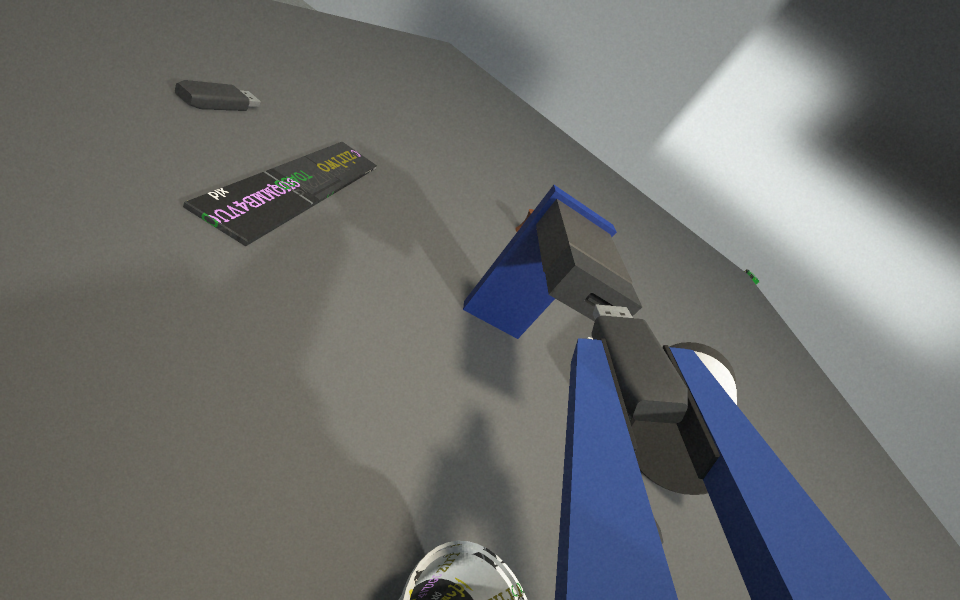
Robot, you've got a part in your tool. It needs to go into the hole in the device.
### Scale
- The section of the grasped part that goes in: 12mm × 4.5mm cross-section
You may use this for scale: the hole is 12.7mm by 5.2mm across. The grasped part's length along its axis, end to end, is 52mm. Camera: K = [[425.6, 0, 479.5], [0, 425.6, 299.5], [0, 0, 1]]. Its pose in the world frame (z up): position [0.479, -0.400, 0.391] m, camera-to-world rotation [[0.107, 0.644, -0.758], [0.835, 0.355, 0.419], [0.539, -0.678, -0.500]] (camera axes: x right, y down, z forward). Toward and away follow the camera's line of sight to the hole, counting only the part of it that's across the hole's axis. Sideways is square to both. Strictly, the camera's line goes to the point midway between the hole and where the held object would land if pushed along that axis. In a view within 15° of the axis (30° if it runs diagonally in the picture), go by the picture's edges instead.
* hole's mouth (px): x=599, y=303
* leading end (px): x=609, y=310
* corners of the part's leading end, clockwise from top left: x=595, y=304, x=627, y=306, x=623, y=317, x=592, y=314
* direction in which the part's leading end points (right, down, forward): [0.01, -0.49, 0.87]
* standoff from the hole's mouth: 2.0 cm
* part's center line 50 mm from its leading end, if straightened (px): x=647, y=417
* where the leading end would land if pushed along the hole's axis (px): x=599, y=282
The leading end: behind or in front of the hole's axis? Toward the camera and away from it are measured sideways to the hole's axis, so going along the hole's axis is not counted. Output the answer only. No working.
in front
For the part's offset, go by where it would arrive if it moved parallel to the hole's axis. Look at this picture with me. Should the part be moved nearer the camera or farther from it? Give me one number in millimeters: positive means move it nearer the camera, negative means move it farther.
-10 mm
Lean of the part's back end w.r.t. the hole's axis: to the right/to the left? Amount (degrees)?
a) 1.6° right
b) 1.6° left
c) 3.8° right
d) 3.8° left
c
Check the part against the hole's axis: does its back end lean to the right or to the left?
right
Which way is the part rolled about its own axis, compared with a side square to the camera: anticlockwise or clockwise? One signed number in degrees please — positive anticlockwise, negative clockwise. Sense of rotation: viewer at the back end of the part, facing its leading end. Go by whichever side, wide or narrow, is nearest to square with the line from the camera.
-35.5
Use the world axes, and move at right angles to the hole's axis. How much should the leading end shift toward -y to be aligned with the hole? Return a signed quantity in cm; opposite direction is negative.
-0.7
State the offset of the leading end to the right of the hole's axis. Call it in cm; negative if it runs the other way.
+0.3
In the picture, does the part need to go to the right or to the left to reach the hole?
It needs to go to the left.
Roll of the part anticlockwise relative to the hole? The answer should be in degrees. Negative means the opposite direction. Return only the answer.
+27.3
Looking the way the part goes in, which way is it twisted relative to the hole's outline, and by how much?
Counterclockwise, 27.3°
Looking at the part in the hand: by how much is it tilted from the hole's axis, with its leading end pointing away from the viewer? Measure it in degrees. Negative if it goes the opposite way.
+4.3
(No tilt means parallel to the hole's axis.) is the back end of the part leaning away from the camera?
no
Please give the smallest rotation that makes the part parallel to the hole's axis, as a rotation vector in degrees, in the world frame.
[1, 5, 1]
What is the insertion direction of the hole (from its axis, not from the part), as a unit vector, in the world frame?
[-0.98, 0.18, 0.00]
